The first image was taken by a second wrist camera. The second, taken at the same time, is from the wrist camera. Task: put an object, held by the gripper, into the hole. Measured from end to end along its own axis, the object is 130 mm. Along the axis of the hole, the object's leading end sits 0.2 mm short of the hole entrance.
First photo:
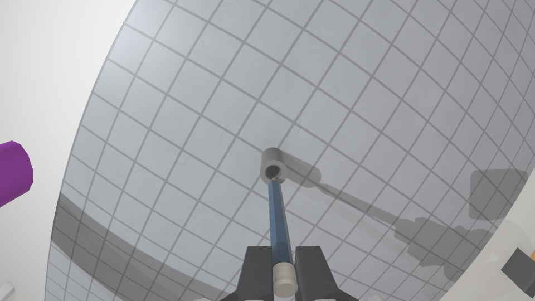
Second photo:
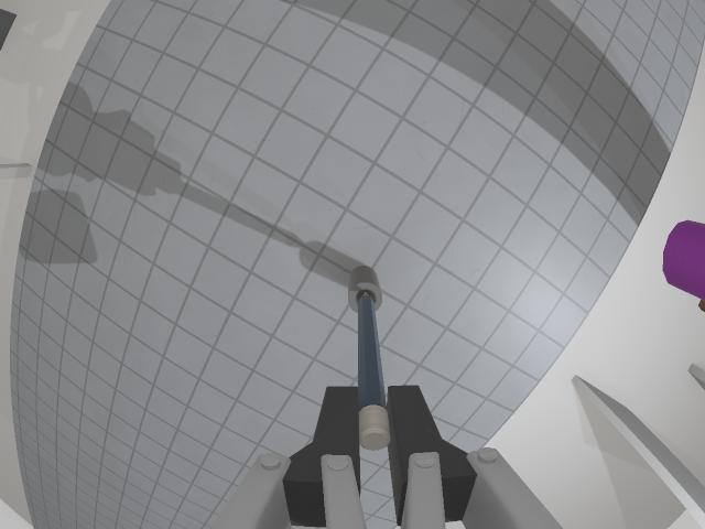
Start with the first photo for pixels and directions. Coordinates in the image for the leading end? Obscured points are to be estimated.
(273, 178)

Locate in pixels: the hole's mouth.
(273, 173)

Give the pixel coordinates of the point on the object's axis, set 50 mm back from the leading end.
(276, 203)

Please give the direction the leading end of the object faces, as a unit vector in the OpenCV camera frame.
[-0.01, -0.22, 0.97]

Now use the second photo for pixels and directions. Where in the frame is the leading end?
(365, 292)

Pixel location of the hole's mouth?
(365, 298)

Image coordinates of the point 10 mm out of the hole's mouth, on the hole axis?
(365, 304)

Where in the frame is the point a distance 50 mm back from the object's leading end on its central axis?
(367, 327)

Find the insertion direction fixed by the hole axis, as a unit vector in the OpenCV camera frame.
[0.00, -0.24, 0.97]

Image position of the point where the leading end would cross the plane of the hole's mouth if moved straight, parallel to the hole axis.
(365, 292)

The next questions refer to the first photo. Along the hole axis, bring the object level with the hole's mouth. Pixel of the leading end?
(273, 177)

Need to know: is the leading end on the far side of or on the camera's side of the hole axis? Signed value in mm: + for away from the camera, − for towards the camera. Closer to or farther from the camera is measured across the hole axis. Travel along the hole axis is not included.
4

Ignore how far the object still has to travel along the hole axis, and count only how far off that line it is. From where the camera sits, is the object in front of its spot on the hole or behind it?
behind

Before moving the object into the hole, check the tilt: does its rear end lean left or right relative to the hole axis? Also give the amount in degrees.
right, 0.8°

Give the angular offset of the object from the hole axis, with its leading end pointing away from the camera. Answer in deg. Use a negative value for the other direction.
0.8
